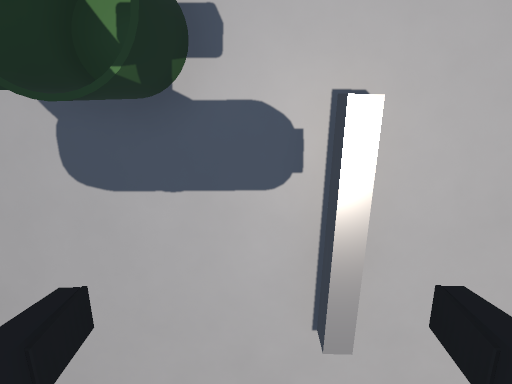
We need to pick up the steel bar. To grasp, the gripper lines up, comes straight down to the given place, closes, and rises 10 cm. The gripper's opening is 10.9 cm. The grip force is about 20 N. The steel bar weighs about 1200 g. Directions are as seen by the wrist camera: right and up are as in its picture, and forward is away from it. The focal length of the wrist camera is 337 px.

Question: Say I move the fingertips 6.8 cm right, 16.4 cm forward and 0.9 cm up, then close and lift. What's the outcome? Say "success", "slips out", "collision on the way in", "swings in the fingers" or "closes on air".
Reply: success

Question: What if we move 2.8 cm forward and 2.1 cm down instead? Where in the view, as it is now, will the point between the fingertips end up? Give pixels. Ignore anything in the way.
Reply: (259, 334)

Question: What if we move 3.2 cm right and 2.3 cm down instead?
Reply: (359, 376)

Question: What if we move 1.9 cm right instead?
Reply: (318, 306)

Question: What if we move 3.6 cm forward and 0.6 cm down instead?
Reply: (259, 291)

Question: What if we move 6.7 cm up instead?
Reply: (260, 95)

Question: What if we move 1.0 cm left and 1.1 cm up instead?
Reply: (230, 272)
